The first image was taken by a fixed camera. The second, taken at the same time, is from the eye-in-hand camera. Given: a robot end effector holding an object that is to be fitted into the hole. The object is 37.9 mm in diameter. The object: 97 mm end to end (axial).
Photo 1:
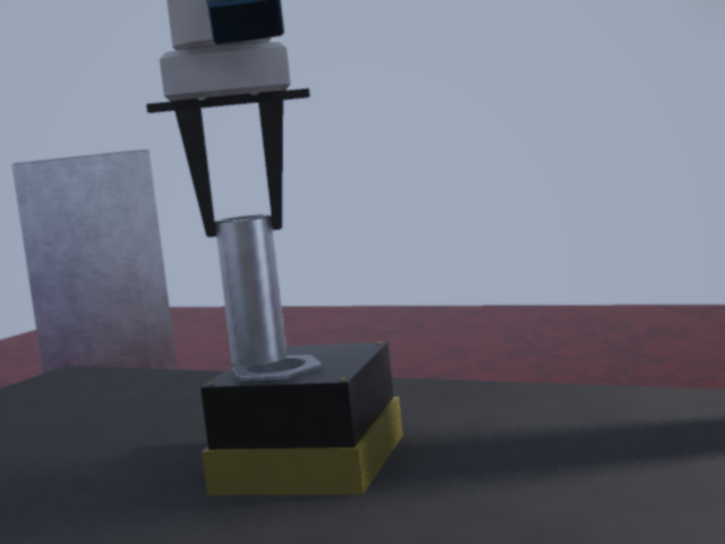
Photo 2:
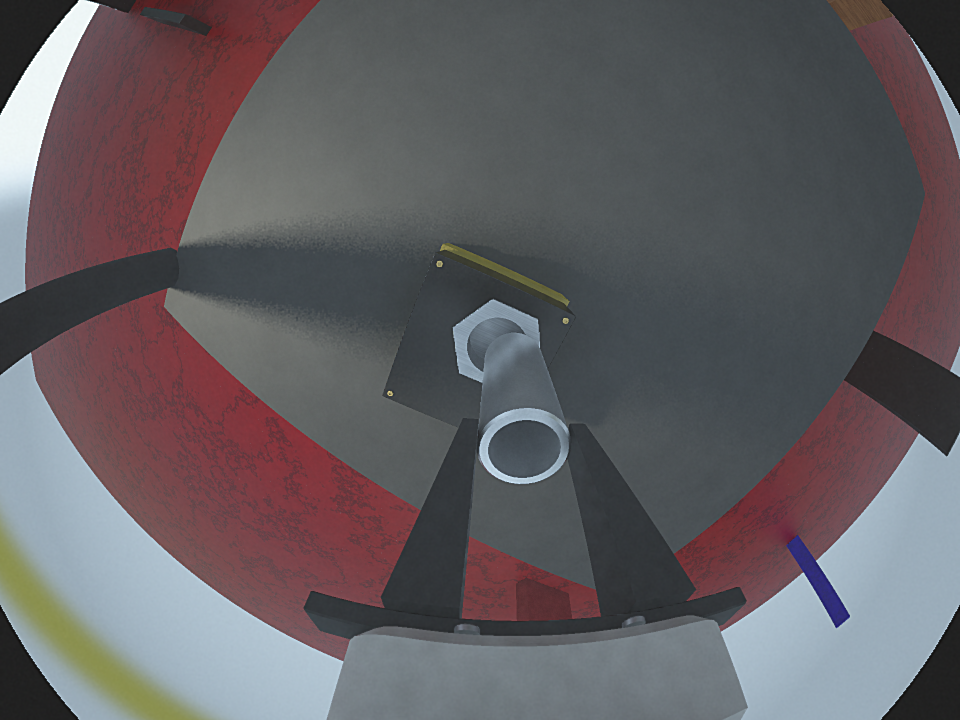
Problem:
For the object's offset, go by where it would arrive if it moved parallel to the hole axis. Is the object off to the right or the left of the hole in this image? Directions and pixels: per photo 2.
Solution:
The right
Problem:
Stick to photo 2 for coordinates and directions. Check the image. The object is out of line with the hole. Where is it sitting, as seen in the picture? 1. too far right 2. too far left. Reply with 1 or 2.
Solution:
1
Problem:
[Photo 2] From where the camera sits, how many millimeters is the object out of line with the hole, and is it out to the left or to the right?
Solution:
10 mm, to the right
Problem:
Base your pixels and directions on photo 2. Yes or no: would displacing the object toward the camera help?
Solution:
Yes
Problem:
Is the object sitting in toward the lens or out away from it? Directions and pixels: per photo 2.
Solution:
out
